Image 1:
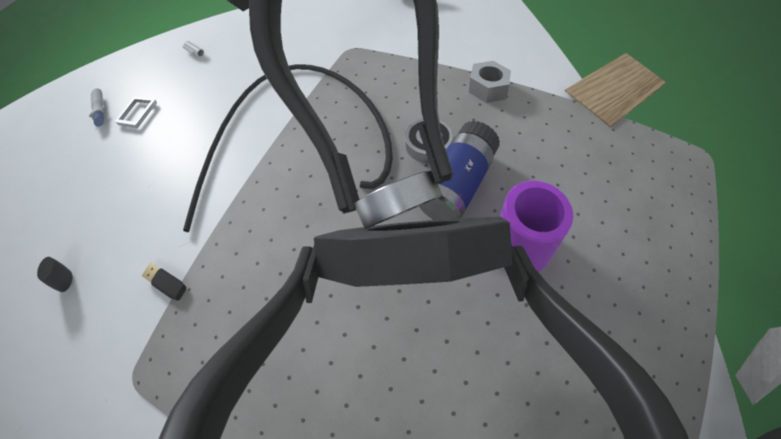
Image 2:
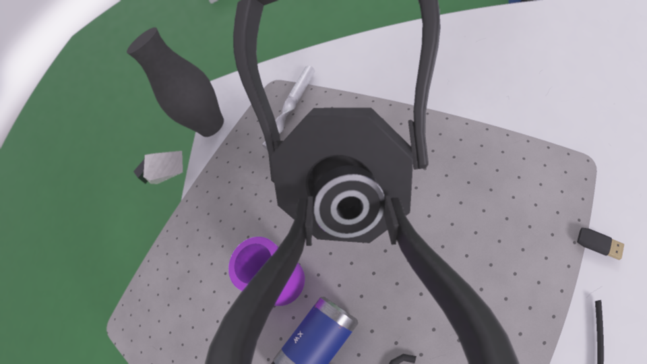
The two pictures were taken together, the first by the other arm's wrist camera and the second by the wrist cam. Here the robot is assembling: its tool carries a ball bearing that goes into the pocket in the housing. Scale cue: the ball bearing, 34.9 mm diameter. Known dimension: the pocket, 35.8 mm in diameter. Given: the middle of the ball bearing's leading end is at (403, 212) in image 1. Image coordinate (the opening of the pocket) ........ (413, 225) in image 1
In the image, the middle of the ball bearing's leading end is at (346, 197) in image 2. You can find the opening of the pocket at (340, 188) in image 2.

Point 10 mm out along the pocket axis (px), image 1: (411, 201)
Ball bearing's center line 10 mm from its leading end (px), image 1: (393, 189)
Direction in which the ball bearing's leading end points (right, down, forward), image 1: [0.40, 0.92, -0.02]
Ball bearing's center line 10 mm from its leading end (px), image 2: (349, 207)
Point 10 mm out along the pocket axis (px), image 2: (337, 198)
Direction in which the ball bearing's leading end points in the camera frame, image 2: [-0.10, -0.44, 0.89]
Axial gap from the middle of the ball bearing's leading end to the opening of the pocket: 6 mm
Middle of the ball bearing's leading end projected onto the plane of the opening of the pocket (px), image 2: (348, 191)
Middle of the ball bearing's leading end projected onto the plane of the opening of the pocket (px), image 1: (404, 226)
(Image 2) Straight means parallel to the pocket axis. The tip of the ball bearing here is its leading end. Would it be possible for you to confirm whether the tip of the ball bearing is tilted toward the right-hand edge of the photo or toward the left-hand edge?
It is tilted toward the left-hand edge.
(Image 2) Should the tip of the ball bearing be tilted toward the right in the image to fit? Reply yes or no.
yes
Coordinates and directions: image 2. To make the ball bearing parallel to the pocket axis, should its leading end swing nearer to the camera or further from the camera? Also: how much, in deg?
6° nearer
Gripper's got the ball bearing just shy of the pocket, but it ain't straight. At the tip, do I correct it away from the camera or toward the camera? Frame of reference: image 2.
Toward
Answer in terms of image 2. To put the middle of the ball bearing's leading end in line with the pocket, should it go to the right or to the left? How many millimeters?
4 mm left
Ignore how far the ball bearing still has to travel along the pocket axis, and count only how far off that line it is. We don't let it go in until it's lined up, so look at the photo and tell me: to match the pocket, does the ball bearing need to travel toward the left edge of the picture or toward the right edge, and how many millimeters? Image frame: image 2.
Toward the left edge, 4 mm
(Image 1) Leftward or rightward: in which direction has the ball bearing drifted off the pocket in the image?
Leftward
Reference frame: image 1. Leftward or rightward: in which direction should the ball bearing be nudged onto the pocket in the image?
Rightward
